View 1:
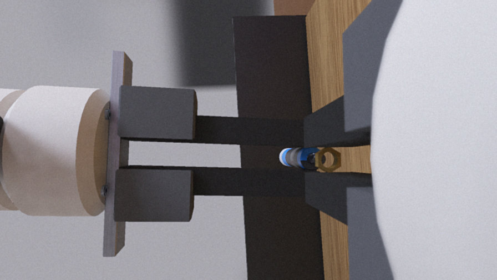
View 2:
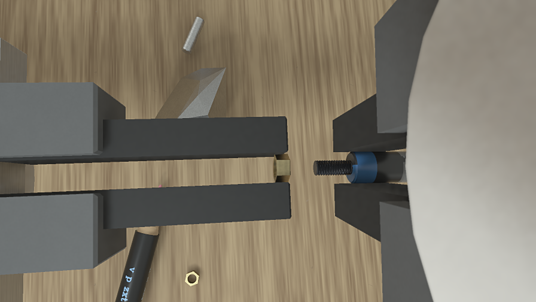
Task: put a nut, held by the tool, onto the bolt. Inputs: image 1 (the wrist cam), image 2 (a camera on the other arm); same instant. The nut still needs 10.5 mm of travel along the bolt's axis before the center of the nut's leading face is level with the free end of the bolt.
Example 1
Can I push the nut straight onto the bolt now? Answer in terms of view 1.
Yes. It's lined up and straight, so slide it straight on.
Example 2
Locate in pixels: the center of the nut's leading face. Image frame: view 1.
(325, 159)
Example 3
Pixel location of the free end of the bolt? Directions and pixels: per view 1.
(319, 159)
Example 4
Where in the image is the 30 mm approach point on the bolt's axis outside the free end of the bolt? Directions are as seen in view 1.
(342, 160)
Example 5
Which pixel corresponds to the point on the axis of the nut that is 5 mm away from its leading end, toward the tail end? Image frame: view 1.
(329, 159)
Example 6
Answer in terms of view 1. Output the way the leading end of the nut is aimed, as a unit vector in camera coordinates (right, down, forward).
[-0.05, 0.03, 1.00]
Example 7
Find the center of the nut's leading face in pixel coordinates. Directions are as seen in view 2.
(288, 168)
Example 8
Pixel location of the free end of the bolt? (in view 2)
(315, 168)
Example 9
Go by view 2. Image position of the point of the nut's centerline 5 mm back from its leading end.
(275, 168)
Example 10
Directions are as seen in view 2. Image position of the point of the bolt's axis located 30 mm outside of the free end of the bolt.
(236, 169)
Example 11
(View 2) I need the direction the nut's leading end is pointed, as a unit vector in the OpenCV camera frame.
[0.99, 0.00, 0.12]
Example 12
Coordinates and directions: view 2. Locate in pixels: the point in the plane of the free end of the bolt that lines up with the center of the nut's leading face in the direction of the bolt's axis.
(315, 167)
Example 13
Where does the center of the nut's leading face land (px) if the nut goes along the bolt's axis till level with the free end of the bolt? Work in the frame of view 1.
(319, 159)
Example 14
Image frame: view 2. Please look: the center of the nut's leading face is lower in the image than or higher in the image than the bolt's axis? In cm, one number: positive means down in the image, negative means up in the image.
0.00
